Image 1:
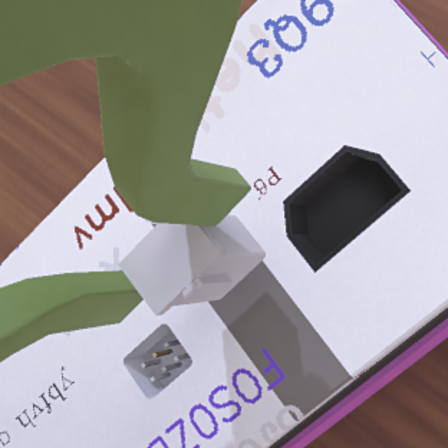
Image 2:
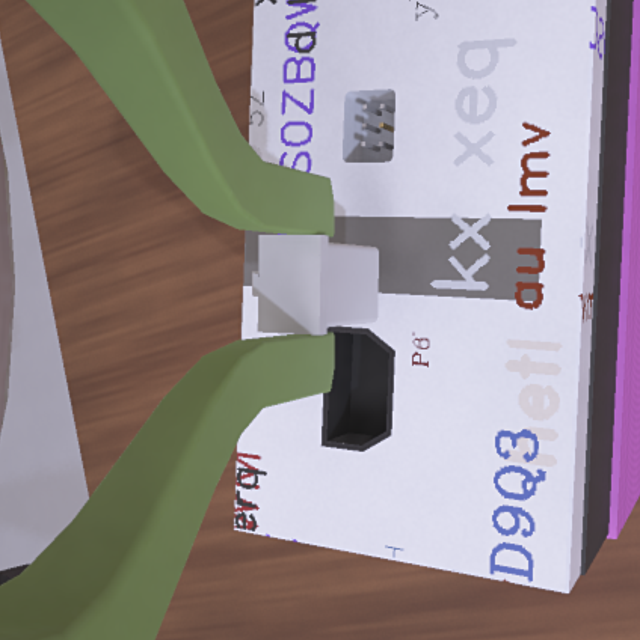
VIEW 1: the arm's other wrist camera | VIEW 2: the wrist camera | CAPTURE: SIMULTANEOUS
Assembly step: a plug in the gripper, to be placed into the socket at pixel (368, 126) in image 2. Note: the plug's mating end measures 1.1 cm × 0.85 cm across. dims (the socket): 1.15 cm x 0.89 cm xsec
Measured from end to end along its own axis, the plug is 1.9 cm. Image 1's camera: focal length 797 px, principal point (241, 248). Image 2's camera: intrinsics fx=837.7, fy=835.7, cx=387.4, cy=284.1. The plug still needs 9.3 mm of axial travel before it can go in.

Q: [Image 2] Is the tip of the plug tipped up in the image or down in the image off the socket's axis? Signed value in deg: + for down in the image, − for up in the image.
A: 0
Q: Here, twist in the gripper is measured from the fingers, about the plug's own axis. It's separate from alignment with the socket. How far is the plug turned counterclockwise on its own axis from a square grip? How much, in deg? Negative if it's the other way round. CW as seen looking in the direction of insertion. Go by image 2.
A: -1
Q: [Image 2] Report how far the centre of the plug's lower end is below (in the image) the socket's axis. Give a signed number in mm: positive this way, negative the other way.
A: 24
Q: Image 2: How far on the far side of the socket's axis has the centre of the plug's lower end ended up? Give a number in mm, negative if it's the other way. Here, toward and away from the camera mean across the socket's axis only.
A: -7
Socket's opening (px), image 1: (157, 361)
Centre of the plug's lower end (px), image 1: (226, 257)
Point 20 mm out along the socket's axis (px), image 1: (90, 379)
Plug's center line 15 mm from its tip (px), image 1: (180, 258)
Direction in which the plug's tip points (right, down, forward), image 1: [0.40, 0.00, 0.92]
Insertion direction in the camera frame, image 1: [0.40, 0.00, 0.92]
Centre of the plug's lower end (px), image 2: (352, 284)
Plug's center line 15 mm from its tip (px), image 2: (302, 284)
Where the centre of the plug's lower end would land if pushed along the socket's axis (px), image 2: (378, 284)
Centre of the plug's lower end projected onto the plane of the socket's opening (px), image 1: (250, 257)
